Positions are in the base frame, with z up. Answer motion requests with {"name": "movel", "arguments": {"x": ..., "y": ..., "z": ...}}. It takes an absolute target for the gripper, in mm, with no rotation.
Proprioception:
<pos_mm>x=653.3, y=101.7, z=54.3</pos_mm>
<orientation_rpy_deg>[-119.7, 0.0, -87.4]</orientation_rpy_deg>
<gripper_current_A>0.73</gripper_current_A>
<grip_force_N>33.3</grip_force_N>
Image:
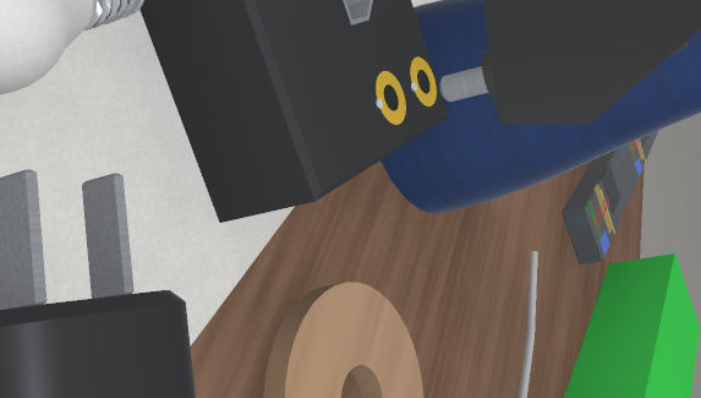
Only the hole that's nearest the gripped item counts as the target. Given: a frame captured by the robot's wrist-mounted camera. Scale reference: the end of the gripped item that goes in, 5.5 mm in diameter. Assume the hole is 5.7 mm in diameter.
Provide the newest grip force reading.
33.3 N

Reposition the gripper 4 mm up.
{"name": "movel", "arguments": {"x": 653.3, "y": 101.7, "z": 58.3}}
